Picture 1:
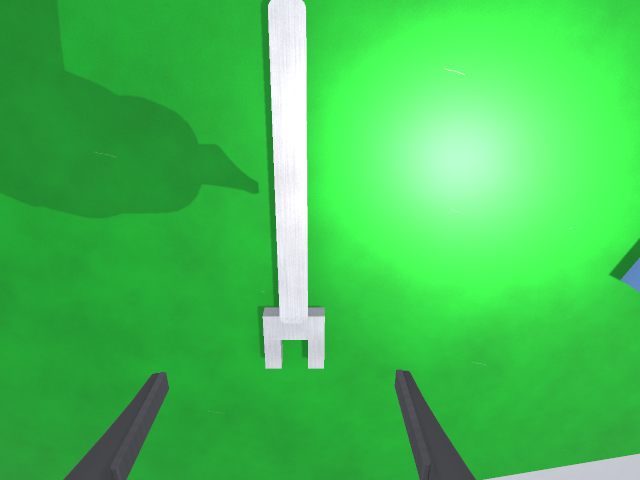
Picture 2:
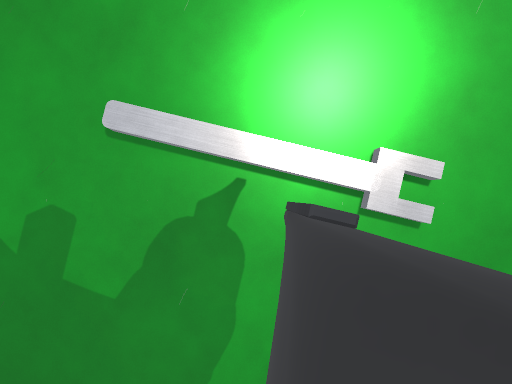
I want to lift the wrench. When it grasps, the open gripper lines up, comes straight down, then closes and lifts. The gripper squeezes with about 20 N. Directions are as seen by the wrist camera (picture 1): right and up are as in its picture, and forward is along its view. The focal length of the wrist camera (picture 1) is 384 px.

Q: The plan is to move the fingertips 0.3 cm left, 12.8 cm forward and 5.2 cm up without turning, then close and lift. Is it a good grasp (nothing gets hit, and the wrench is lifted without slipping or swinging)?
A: Yes
